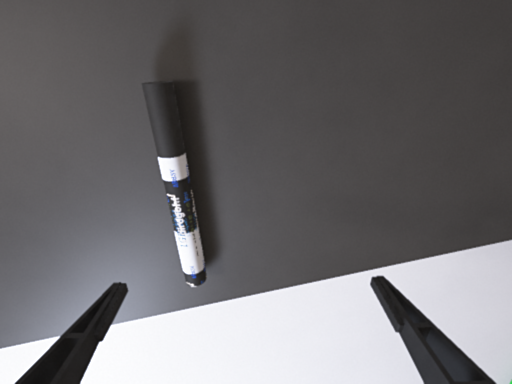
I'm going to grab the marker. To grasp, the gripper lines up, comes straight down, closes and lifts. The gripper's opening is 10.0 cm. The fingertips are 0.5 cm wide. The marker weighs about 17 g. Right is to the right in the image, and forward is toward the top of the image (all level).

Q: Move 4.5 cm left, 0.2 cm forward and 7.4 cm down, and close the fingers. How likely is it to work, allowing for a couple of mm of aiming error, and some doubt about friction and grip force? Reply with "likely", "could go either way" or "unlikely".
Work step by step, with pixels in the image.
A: Open fingertips: (101, 198) and (256, 195)
Their height above the table: 0.8 cm
Way in: clear.
The fingers overlap it by 0.8 cm from their tips.
Width at the pads: 1.5 cm
Once gripped, the pads press on it about 5° from head-on.
Weight: about 17 g
Center of mass: (180, 197), 0.0 cm horizontally from the middle of where it's gripped
The pads can hold that.
Answer: likely

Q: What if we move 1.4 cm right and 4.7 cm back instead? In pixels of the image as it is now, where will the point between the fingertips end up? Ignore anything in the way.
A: (280, 354)

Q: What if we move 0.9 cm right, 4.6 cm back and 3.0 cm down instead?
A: (265, 303)

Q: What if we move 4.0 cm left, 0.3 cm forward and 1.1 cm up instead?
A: (142, 302)

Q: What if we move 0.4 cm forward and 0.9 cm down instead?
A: (250, 259)

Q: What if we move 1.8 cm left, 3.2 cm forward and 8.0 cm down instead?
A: (219, 150)

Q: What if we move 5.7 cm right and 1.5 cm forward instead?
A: (396, 251)

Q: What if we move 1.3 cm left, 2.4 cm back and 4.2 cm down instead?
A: (228, 259)

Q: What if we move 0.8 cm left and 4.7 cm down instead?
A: (235, 221)
